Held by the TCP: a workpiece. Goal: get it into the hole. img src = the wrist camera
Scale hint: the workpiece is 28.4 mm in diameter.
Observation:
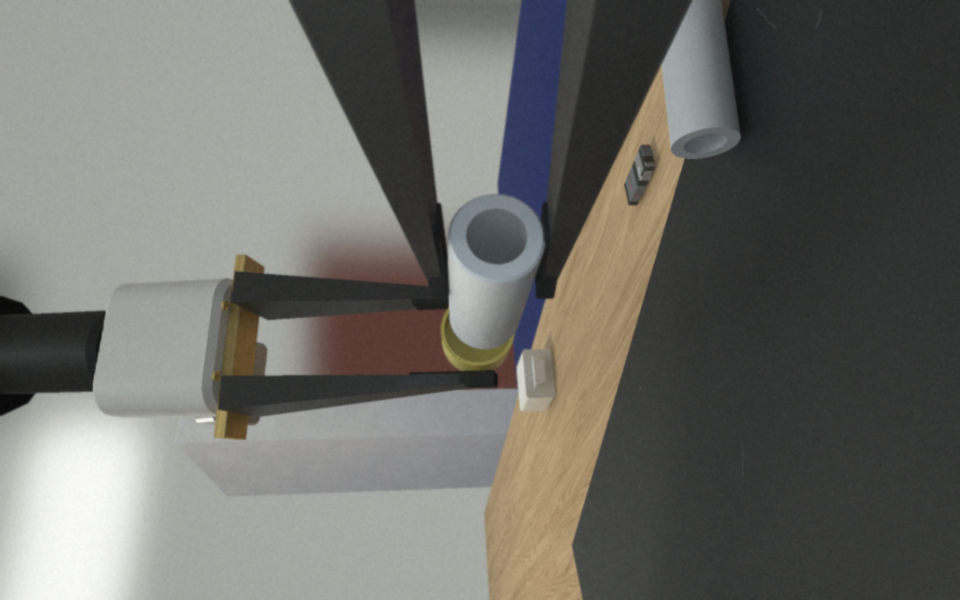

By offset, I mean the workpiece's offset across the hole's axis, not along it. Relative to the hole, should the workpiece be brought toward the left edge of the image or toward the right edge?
It should be brought toward the left edge.
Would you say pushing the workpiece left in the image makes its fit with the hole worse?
No
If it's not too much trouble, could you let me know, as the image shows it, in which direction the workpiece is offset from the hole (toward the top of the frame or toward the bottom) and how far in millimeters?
Toward the top of the frame, 1 mm
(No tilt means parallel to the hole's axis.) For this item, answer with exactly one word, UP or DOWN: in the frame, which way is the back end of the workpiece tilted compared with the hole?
UP
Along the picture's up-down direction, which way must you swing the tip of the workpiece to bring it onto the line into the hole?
Upward
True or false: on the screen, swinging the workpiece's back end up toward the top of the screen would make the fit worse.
True
